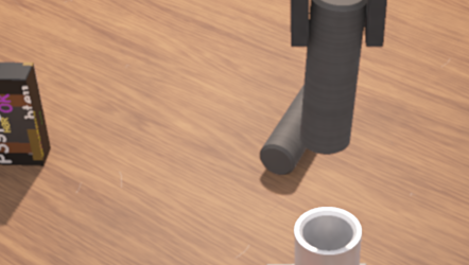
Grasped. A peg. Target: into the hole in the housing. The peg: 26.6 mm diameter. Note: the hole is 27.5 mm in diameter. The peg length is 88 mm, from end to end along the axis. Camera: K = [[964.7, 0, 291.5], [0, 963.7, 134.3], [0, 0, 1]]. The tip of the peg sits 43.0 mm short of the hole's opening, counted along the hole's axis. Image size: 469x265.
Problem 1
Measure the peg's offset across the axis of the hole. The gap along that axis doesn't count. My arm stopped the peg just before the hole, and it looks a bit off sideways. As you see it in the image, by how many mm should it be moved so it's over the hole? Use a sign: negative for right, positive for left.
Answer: -3 mm

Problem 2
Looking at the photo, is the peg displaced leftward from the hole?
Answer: Yes

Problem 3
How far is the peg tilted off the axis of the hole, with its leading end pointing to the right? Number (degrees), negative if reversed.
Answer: -3

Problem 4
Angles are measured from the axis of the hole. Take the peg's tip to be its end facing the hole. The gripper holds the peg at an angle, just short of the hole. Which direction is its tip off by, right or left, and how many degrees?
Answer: Left, 3 degrees

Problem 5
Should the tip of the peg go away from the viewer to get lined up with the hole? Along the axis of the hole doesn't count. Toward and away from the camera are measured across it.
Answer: no

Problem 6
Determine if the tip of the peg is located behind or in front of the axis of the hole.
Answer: behind
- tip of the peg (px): (324, 141)
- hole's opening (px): (327, 229)
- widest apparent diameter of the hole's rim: 52 px
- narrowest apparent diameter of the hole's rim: 36 px
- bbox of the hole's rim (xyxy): [302, 212, 353, 248]
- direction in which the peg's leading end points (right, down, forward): [-0.06, 0.79, 0.61]
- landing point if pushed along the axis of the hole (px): (323, 202)
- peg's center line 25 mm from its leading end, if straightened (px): (325, 102)
